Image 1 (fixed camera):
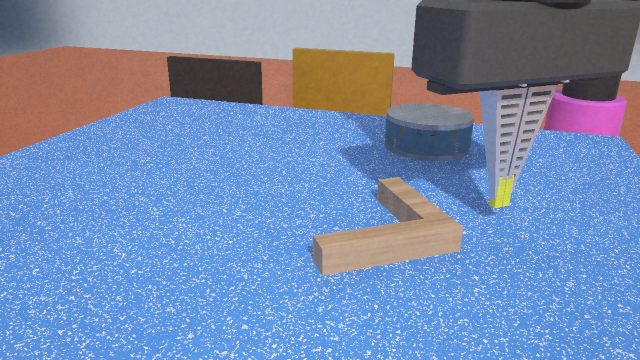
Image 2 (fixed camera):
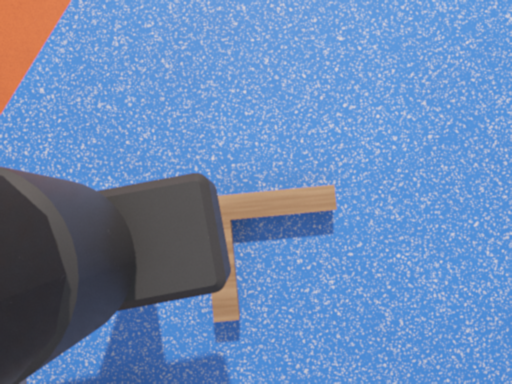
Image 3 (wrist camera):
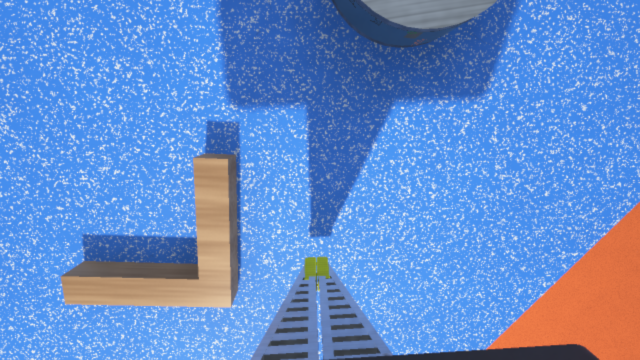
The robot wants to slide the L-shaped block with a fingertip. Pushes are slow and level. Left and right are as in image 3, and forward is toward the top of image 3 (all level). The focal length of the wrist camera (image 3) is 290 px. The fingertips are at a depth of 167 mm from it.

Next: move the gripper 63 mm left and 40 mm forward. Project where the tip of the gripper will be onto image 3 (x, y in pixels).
(199, 196)

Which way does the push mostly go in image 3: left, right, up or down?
left

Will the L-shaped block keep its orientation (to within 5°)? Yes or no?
No

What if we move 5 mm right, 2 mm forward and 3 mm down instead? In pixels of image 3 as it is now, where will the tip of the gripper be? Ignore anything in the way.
(324, 256)

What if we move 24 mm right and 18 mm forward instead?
(359, 232)

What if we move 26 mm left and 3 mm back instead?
(270, 267)

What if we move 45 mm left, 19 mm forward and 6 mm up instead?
(231, 236)
